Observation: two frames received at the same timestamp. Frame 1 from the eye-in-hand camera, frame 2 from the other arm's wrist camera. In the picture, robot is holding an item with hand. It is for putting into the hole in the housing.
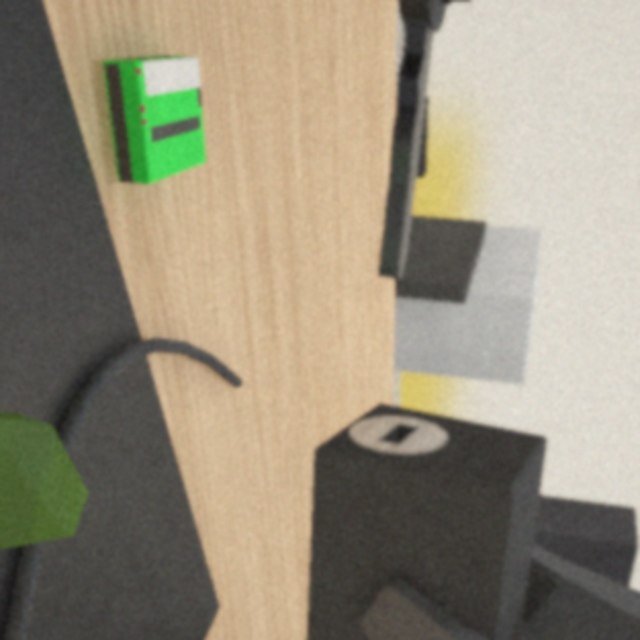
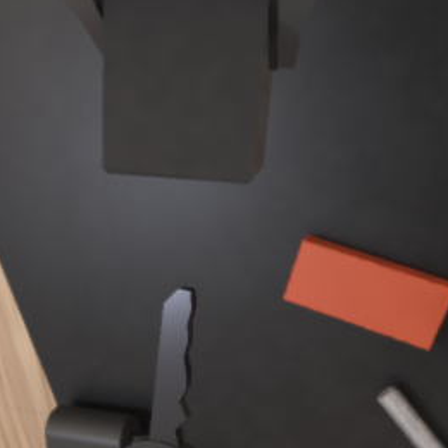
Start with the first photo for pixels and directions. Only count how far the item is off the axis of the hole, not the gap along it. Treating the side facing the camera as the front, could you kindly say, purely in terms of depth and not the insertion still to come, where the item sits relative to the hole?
Behind it
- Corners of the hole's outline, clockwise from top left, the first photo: (377, 440), (398, 423), (419, 427), (398, 445)
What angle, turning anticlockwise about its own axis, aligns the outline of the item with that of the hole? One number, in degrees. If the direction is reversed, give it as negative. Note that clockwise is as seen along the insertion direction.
-12
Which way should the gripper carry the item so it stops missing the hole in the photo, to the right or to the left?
It should carry it to the right.
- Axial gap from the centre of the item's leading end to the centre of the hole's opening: 20.2 mm
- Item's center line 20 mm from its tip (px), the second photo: (174, 393)
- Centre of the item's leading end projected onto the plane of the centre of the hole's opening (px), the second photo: (194, 167)
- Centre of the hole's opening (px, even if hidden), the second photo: (202, 169)
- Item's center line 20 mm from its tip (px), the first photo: (409, 113)
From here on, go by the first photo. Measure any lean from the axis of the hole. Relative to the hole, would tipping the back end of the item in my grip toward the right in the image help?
No
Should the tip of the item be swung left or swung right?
It should be swung right.
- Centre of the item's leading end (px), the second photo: (187, 288)
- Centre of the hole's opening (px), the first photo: (398, 434)
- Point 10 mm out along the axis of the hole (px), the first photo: (404, 361)
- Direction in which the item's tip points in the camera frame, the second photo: [0.12, -0.92, -0.37]
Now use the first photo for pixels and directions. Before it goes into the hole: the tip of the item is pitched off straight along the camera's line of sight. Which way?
Toward the lens
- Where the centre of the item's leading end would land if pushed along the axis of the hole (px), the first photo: (379, 424)
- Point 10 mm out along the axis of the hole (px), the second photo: (198, 234)
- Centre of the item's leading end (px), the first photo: (389, 277)
